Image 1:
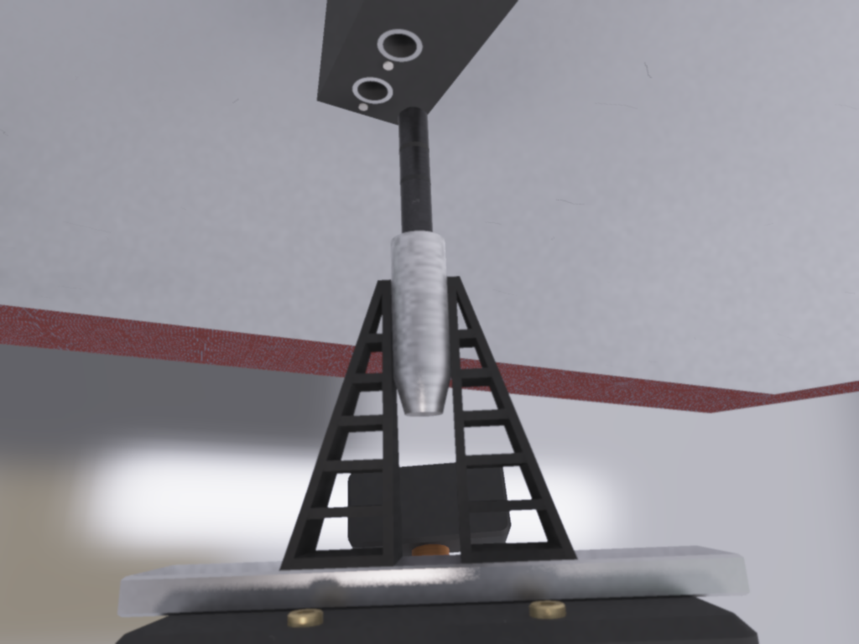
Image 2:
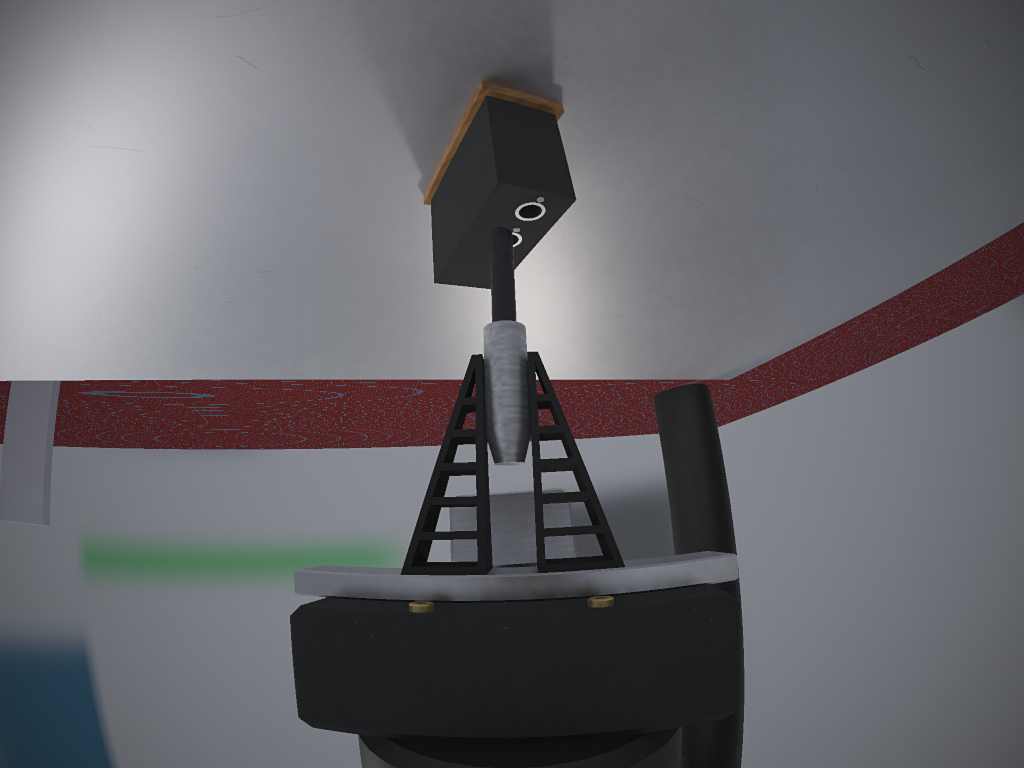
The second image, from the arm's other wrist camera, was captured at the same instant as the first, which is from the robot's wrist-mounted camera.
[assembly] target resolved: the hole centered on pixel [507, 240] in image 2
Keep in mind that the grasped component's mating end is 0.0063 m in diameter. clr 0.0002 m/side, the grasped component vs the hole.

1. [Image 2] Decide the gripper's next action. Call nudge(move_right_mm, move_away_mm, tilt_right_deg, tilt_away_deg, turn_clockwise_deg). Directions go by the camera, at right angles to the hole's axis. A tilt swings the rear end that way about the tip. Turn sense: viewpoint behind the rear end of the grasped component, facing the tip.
nudge(1.7, 13.4, 4, 0, 0)

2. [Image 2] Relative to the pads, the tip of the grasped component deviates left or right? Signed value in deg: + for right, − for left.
0
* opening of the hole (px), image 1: [399, 45]
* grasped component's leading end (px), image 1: [412, 113]
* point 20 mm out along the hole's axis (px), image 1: [394, 135]
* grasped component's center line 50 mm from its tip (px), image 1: [421, 339]
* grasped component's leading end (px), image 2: [501, 231]
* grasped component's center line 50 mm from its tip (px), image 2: [507, 405]
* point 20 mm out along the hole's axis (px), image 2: [515, 296]
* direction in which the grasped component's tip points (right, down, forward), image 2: [-0.04, -0.96, 0.29]
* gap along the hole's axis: 5.7 mm
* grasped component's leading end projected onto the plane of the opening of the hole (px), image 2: [499, 215]
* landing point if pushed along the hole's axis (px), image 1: [413, 90]
